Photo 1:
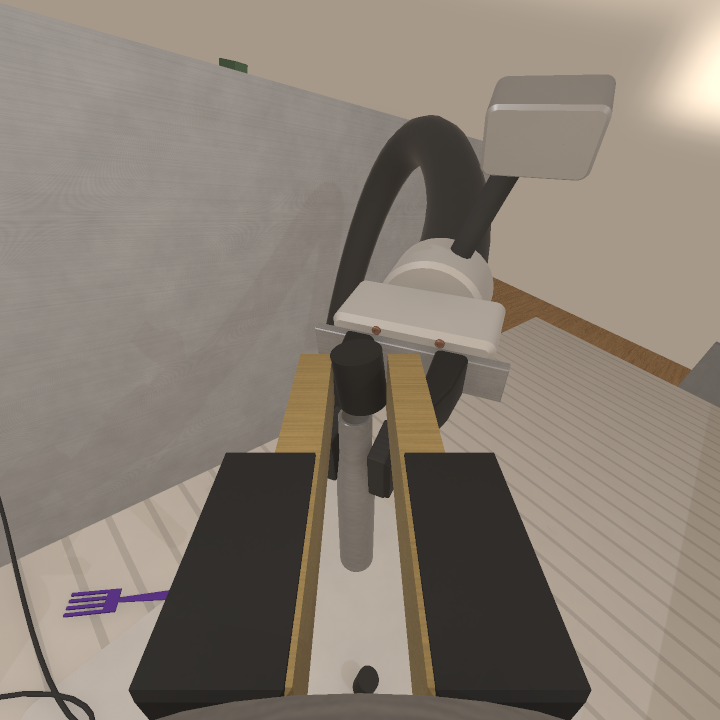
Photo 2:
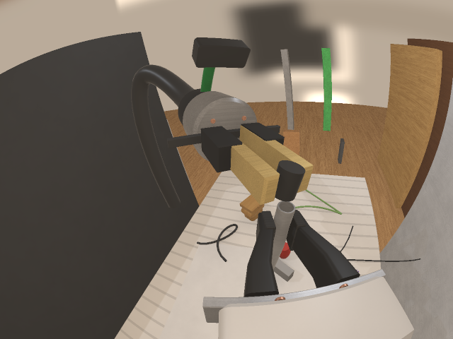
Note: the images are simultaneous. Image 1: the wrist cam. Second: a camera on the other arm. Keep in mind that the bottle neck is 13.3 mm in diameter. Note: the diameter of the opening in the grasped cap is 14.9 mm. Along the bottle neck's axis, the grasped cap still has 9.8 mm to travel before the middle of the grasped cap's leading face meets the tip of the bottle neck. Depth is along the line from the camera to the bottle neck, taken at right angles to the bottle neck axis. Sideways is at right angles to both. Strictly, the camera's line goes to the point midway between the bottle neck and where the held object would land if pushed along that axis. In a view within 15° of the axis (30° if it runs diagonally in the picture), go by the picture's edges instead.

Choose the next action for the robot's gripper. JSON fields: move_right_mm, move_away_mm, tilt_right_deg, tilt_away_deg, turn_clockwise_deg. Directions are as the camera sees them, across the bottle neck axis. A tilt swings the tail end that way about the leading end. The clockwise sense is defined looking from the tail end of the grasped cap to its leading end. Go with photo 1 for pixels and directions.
{"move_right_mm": -3.1, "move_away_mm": 3.9, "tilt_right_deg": 8, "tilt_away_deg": 0, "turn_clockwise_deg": 0}
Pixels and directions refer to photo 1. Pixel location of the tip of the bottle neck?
(355, 414)
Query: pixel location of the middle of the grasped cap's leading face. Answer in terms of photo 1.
(363, 400)
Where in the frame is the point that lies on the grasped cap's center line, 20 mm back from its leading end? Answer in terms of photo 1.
(356, 353)
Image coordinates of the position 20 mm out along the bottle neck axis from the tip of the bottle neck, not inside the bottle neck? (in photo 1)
(355, 371)
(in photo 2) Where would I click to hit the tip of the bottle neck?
(286, 206)
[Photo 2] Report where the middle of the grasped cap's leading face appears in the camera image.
(282, 193)
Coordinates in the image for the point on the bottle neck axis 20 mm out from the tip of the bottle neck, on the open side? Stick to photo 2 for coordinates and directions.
(293, 183)
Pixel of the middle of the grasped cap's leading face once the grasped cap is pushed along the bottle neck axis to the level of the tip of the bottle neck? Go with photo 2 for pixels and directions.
(279, 204)
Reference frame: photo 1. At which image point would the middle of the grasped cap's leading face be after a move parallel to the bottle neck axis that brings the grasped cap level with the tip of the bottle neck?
(363, 421)
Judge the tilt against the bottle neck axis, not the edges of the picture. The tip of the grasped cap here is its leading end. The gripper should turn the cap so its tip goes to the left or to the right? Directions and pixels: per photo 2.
So the tip goes to the right.
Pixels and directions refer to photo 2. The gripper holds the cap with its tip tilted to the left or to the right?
The tip is tilted to the left.
